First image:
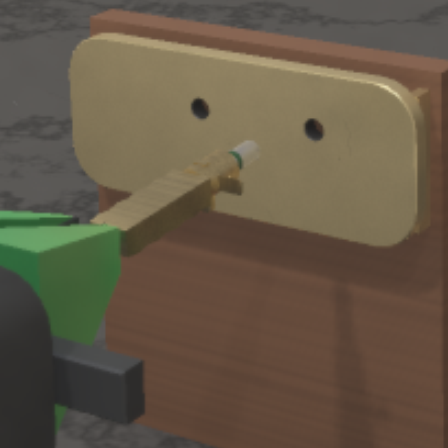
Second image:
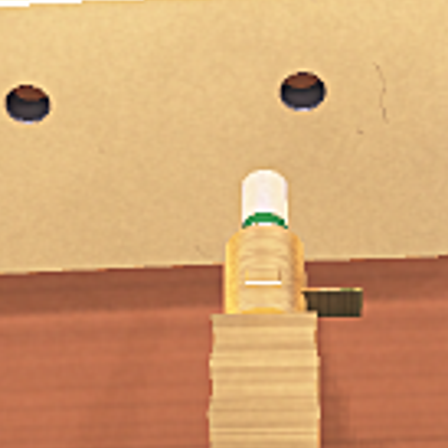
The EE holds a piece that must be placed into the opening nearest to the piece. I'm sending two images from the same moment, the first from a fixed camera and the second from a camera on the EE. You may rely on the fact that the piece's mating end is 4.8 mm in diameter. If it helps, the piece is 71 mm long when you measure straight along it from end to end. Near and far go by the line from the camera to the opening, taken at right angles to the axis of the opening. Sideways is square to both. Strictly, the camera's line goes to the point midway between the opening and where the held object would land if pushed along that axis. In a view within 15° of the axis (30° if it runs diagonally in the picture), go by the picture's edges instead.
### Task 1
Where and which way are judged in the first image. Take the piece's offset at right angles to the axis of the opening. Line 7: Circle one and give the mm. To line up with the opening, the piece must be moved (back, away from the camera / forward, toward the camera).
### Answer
Forward, toward the camera, 4.1 mm

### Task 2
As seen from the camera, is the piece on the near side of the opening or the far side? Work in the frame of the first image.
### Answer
far

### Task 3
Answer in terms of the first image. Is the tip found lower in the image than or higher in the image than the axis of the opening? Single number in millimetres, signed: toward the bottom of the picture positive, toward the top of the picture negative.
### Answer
-2.9

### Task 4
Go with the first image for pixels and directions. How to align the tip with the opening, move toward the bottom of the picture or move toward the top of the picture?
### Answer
down
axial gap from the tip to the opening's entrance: 18.6 mm
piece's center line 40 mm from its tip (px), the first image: [142, 218]
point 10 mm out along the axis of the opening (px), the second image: [306, 140]
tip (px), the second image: [264, 186]

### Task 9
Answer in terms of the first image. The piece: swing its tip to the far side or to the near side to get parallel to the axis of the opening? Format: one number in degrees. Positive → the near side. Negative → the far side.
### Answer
-4

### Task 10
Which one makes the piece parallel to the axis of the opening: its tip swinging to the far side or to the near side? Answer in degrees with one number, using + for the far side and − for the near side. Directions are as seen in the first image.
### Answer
4
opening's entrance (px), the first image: [313, 129]
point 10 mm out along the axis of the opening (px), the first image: [291, 142]

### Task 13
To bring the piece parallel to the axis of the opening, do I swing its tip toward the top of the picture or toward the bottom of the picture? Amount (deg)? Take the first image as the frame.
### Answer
down, 2°

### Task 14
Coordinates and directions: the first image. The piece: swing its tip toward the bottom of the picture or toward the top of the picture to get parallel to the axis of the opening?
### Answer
down
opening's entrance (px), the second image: [302, 92]
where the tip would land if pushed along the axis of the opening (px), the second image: [259, 92]
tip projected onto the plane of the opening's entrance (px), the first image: [295, 126]
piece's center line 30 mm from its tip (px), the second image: [264, 391]
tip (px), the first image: [252, 149]
